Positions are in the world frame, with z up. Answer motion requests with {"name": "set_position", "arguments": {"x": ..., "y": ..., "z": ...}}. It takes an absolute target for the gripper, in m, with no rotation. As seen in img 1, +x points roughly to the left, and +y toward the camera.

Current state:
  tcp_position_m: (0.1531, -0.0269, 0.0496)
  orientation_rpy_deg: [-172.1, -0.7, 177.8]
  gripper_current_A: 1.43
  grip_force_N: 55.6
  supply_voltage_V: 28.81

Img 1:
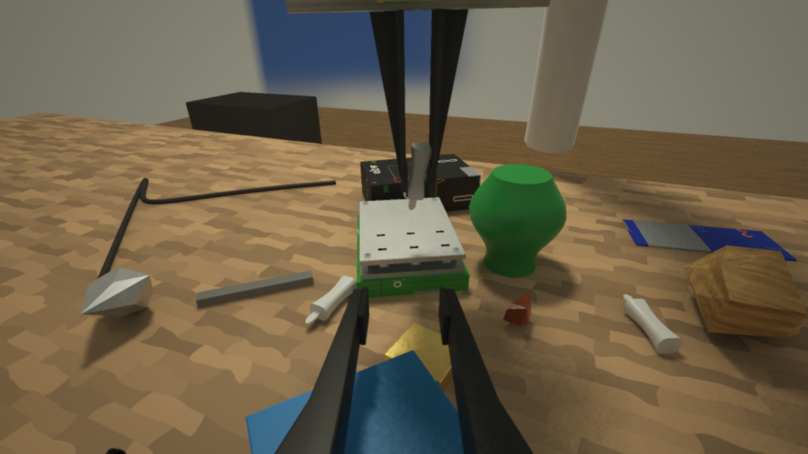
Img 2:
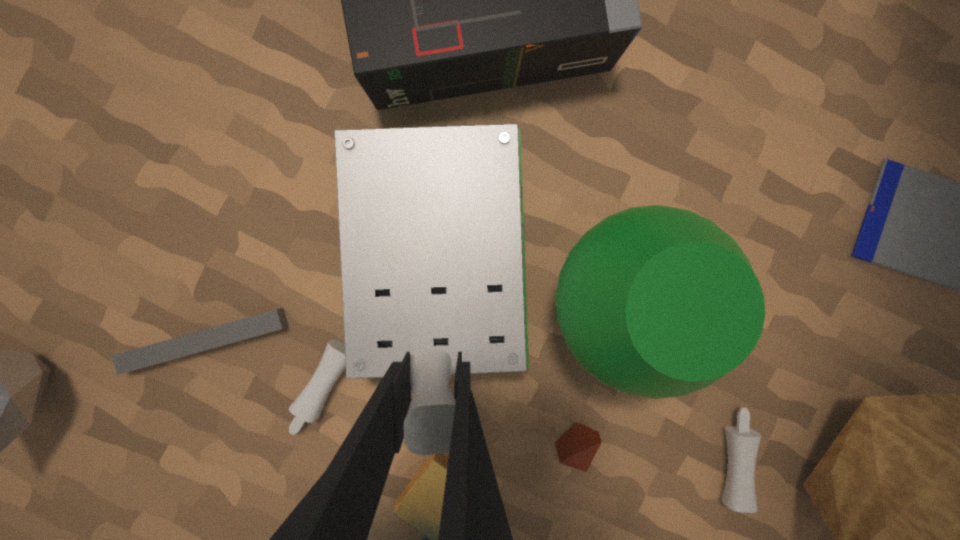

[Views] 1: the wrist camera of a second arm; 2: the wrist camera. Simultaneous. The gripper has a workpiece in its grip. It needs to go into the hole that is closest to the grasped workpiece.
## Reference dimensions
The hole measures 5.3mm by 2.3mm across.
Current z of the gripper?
0.0496 m
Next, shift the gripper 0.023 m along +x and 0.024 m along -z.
{"name": "set_position", "arguments": {"x": 0.1761, "y": -0.0269, "z": 0.0256}}
